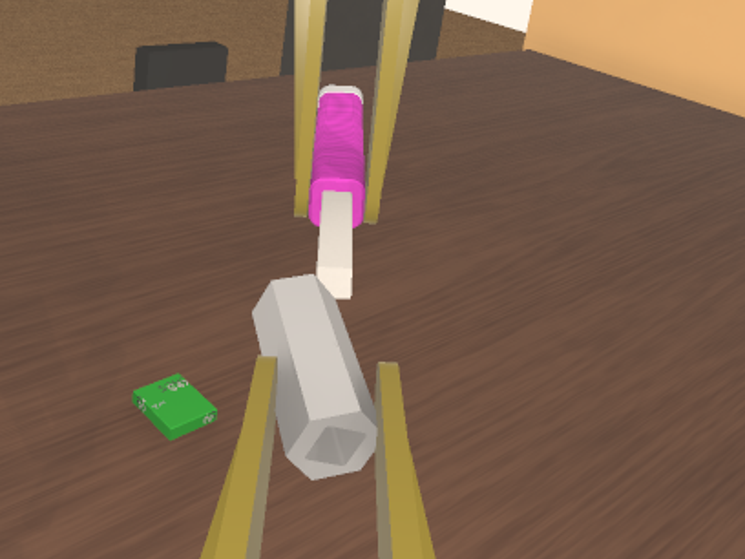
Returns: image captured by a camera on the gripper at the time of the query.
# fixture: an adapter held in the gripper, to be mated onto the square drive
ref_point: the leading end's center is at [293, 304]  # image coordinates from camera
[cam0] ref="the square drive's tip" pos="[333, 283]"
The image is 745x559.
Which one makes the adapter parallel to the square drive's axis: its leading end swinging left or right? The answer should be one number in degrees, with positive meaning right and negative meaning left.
16
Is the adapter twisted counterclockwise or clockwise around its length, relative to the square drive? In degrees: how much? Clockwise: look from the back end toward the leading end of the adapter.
Clockwise, 26°
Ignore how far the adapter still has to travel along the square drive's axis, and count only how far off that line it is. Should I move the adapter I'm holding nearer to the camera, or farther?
I should move it farther.
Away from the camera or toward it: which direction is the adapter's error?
Toward the camera.
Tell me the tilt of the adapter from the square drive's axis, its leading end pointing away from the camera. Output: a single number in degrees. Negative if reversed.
-8
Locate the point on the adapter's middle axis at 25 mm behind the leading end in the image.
[328, 422]
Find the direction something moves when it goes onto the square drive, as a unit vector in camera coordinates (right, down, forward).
[0.05, -0.35, 0.93]
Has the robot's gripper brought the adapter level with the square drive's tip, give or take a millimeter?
No
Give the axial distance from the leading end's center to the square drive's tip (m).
0.0099 m
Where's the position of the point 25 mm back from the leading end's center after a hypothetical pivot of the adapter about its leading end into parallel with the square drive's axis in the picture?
[281, 405]
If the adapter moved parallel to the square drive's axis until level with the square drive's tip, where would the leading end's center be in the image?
[296, 272]
